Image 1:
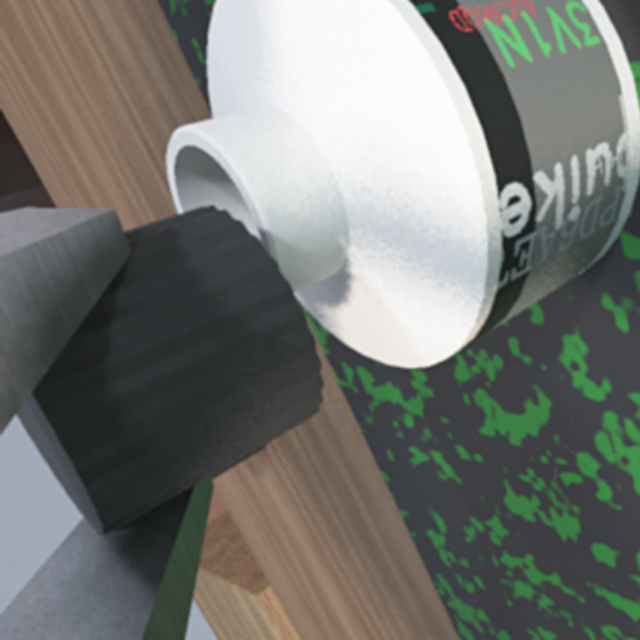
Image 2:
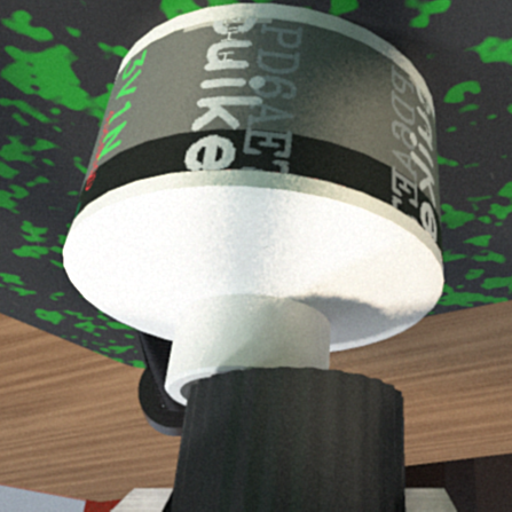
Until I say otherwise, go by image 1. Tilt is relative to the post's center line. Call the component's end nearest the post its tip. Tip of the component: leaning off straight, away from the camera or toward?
Toward
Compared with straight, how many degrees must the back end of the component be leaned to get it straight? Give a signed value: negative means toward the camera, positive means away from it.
-2°
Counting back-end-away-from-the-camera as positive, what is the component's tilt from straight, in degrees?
2 degrees
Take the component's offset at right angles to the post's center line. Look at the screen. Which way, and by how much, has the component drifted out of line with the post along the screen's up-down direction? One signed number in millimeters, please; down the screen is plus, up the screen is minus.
+14.5 mm
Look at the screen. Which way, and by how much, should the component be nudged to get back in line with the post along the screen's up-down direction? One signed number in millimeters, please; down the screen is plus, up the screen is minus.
-14.5 mm
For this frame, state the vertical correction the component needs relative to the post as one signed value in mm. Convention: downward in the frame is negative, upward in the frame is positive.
+14.5 mm
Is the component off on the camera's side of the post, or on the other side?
the camera's side
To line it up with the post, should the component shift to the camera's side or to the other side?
the other side
